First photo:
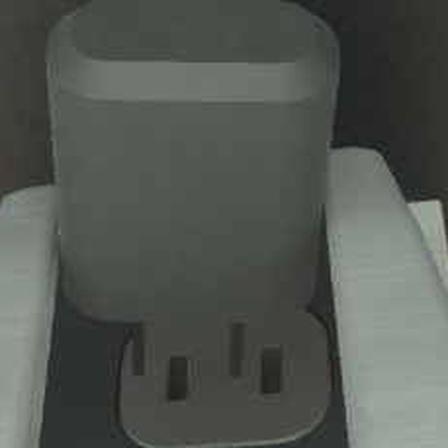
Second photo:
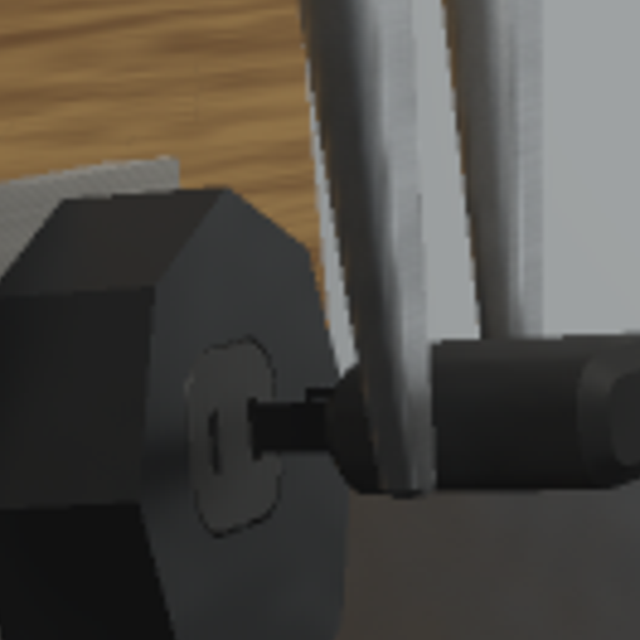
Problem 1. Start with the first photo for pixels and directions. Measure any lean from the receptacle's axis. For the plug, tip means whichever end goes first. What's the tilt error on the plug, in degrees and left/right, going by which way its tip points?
10° left
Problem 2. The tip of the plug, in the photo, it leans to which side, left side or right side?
left
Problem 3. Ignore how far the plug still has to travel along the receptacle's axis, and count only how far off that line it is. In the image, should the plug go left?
No
